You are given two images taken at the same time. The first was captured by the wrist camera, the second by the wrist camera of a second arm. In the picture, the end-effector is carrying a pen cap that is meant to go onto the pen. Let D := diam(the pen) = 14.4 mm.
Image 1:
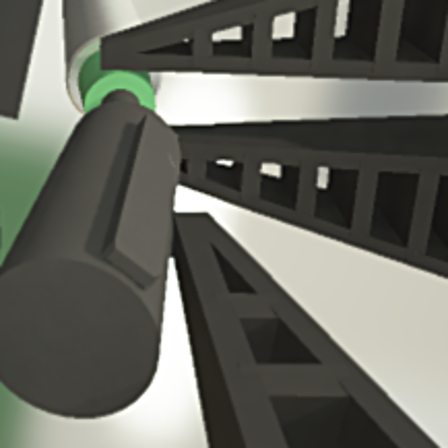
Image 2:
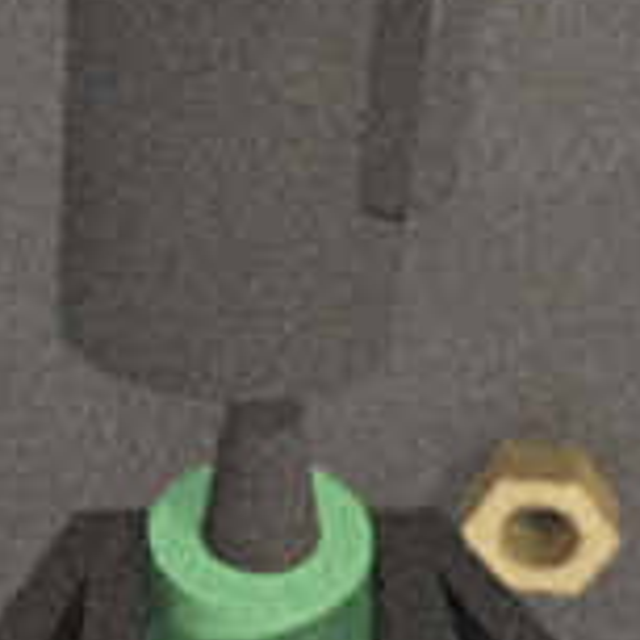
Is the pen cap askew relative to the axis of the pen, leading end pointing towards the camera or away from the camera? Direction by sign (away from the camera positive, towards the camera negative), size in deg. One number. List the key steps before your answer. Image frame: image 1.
Leading end at (123, 153)
30 mm back along its center line: (93, 251)
If it were straight, that would be at (148, 266)
The difference has a component of 22.3 px towards the camera
At about 7.13 px/mm, that's 22.3 / 7.13 = 3.1 mm
Its tail end leans asin(3.1 / 30) = 6° that way, so its leading end points away from the camera
=> 6
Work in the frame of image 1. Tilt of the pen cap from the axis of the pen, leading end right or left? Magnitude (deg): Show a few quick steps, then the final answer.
Leading end at (123, 153)
30 mm back along its center line: (93, 251)
If it were straight, that would be at (148, 266)
The difference has a component of 49.3 px left
At about 8.39 px/mm, that's 49.3 / 8.39 = 5.9 mm
Its tail end leans asin(5.9 / 30) = 11° that way, so its leading end points right
=> 11° right
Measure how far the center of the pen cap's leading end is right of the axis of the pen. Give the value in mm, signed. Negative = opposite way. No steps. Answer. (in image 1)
-1.2
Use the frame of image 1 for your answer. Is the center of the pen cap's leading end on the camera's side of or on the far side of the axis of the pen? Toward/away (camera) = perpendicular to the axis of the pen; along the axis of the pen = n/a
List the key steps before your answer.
Image 1: leading end at (123, 153), pen at (125, 128)
Image 2: leading end at (223, 329), pen at (264, 409)
Let g be the gap along the axis, d the offset away from image 1's camera, and s the offset to the right in image 1
s ≈ -1.2 mm
In image 1 it looks 3.9 mm out along the axis: 0.42 g + 0.91 d + 0.01 s = 3.9
In image 2 it looks 4.2 mm out along the axis: 0.78 g - 0.18 d - 0.6 s = 4.2
Solving: g = 4.9 mm, d = 2.0 mm
=> Far side
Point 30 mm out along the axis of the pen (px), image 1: (149, 227)
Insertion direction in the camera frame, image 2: [0.00, 0.86, 0.50]
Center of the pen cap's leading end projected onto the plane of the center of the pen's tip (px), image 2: (222, 401)
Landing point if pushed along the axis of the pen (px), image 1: (120, 140)
